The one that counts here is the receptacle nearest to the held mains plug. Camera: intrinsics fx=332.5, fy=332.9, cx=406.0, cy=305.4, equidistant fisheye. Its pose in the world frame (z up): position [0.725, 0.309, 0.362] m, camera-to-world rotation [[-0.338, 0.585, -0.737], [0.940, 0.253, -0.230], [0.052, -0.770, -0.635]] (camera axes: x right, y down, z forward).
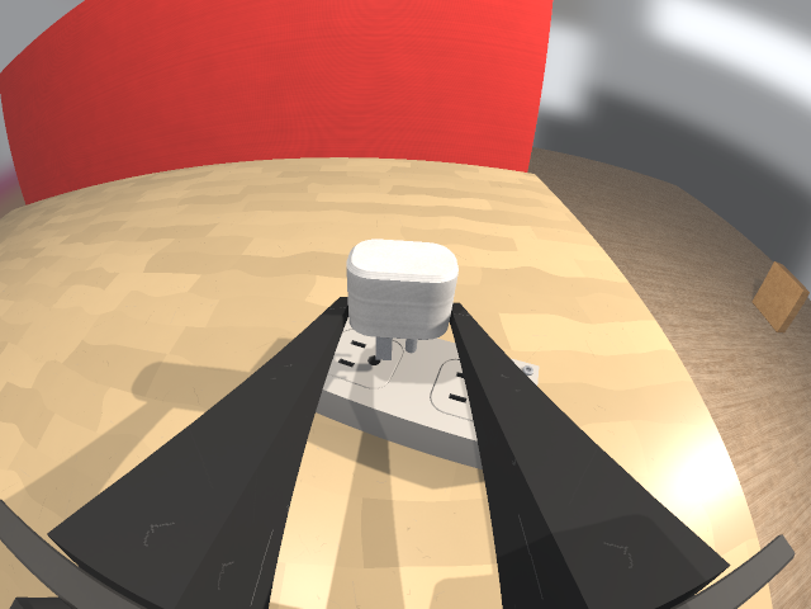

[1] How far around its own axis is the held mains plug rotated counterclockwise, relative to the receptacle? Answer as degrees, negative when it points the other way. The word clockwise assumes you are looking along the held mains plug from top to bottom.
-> 19
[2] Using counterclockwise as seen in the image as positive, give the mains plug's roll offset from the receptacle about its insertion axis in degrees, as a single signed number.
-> 19
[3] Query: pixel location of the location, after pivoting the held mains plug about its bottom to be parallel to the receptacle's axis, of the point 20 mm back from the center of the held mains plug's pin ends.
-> (398, 313)
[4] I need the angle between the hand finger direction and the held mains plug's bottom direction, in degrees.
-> 73
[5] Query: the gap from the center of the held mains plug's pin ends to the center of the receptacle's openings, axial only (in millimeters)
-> 12
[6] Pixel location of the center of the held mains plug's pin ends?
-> (396, 349)
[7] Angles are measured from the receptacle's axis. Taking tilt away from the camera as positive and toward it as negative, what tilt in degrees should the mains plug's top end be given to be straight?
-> -2°
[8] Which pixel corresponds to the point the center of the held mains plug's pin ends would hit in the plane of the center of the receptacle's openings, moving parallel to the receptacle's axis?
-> (395, 366)
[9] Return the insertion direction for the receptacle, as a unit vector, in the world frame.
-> [0.00, 0.00, -1.00]
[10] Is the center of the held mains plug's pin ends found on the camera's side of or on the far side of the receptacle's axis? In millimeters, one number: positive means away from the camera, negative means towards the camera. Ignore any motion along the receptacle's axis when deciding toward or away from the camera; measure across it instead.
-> -6
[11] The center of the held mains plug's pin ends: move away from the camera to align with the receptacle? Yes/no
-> yes
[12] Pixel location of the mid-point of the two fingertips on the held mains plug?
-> (399, 304)
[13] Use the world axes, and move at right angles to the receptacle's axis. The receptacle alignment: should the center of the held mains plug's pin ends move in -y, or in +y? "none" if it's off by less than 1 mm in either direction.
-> -y
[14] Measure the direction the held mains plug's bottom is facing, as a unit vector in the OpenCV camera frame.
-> [-0.07, 0.79, 0.61]
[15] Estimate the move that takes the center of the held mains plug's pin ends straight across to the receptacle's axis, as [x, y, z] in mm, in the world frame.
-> [0.4, -16.3, 0.0]
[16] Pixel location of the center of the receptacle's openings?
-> (362, 356)
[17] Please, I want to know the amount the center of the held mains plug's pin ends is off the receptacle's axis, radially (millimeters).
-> 16
